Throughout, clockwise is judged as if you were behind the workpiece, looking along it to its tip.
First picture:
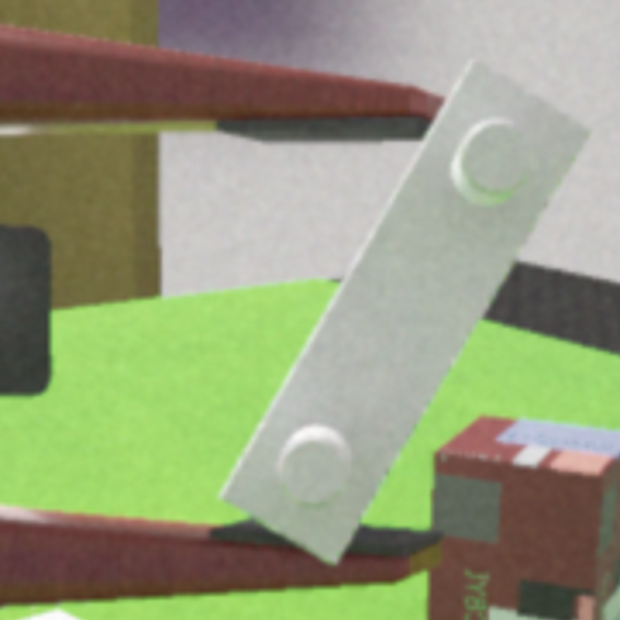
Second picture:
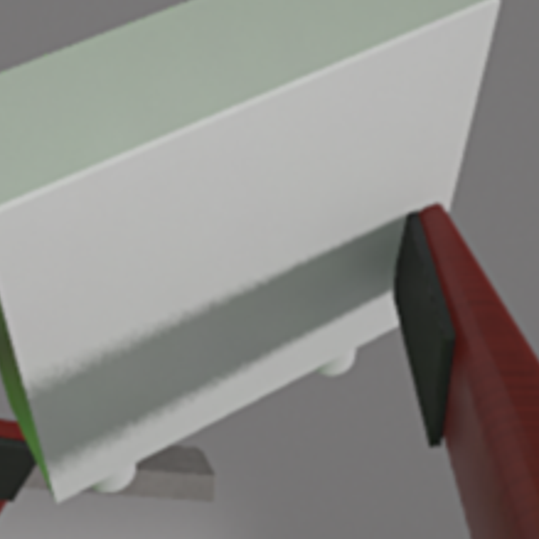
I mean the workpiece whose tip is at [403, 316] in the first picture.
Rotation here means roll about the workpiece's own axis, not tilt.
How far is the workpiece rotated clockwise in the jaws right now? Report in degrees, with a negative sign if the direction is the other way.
-29
